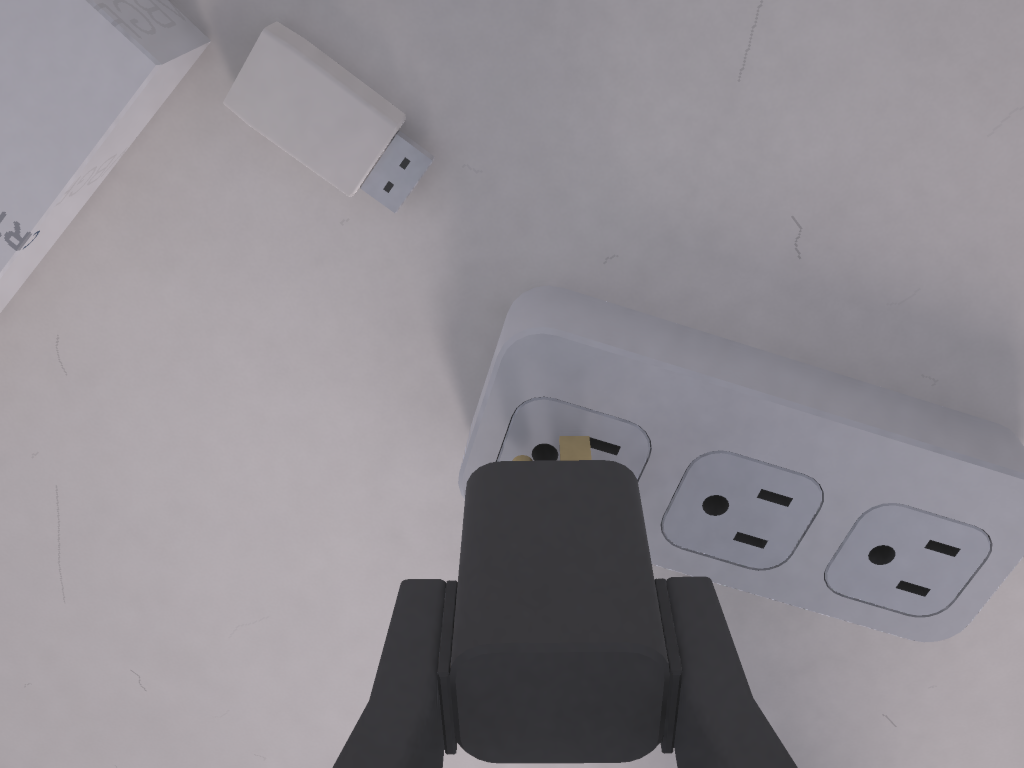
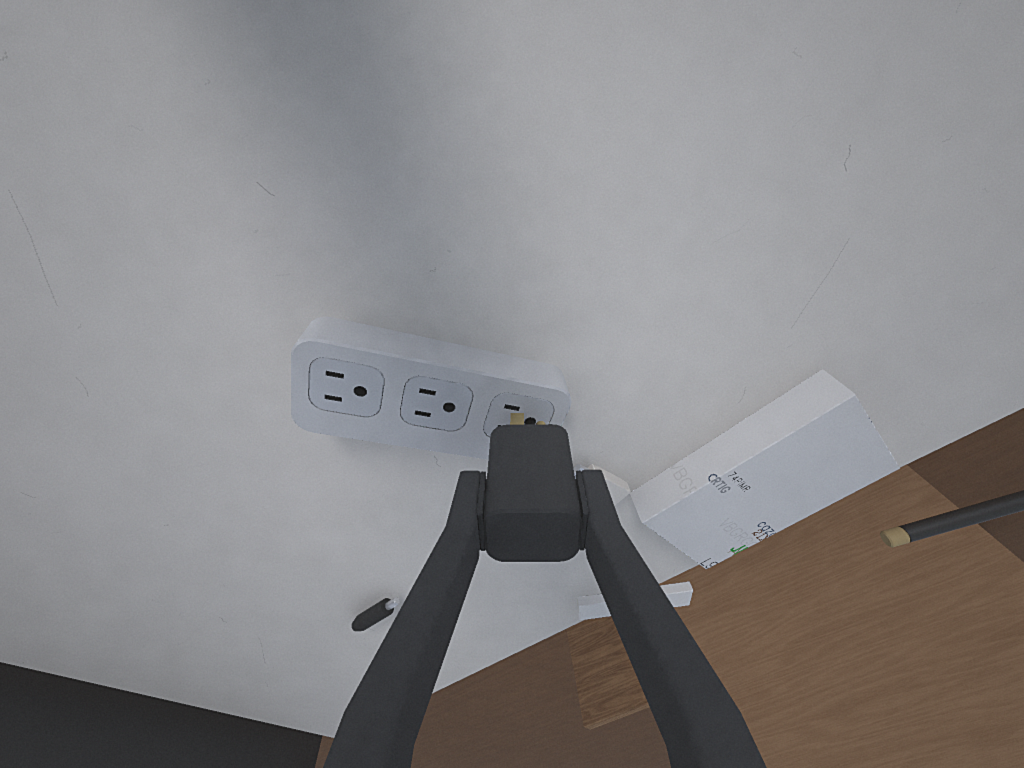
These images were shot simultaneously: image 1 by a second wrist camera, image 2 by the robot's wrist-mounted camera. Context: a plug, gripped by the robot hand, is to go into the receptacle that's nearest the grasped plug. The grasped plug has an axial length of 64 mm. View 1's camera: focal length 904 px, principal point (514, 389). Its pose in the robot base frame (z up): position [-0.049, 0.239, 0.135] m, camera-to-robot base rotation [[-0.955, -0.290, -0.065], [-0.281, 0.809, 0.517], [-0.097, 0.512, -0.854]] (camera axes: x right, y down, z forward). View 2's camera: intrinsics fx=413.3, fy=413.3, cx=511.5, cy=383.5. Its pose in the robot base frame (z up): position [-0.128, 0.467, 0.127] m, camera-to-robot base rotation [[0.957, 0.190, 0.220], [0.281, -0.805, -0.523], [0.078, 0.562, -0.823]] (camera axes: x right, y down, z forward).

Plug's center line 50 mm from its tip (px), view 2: (531, 507)
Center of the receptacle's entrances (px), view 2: (518, 419)
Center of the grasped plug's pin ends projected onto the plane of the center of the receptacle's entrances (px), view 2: (527, 421)

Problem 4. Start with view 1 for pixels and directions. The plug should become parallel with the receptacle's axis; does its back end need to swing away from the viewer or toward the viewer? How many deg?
Toward, 1°

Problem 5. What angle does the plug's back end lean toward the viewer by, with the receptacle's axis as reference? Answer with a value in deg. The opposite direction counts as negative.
-1

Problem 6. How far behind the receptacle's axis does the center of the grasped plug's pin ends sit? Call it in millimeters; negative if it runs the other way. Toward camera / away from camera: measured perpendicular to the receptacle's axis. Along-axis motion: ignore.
-1.0

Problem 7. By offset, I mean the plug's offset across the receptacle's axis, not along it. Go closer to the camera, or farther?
Farther.
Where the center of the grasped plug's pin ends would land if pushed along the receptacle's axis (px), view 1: (550, 456)
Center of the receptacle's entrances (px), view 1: (570, 462)

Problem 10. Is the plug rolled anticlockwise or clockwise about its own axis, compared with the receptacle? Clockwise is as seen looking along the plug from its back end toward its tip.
Anticlockwise

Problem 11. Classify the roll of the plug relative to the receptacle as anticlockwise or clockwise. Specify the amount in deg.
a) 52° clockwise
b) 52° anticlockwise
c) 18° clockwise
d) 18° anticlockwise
d

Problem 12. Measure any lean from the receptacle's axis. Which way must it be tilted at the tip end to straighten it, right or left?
right
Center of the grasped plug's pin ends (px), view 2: (528, 424)
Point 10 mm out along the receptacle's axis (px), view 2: (520, 433)
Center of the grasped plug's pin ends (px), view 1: (549, 462)
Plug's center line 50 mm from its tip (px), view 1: (556, 642)
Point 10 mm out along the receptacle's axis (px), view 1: (568, 490)

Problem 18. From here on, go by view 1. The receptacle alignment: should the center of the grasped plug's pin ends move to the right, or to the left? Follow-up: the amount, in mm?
Right, 4.5 mm

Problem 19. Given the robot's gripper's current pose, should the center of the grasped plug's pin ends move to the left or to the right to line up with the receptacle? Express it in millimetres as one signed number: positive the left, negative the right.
-4.5

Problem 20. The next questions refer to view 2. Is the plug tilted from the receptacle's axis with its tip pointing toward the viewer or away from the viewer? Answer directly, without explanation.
Away

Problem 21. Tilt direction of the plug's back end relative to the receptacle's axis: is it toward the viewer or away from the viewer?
Toward
